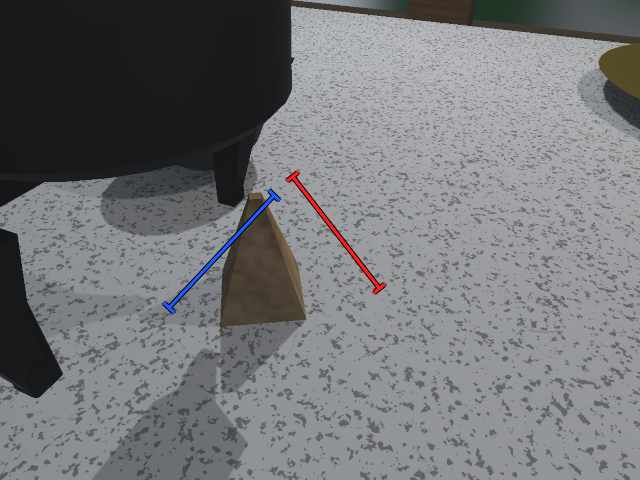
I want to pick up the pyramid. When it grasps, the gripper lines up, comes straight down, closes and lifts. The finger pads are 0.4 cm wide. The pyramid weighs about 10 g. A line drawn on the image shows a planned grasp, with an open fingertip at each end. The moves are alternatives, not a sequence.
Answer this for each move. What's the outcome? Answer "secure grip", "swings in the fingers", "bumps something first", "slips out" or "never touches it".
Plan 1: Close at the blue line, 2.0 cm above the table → slips out
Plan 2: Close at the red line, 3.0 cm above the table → never touches it
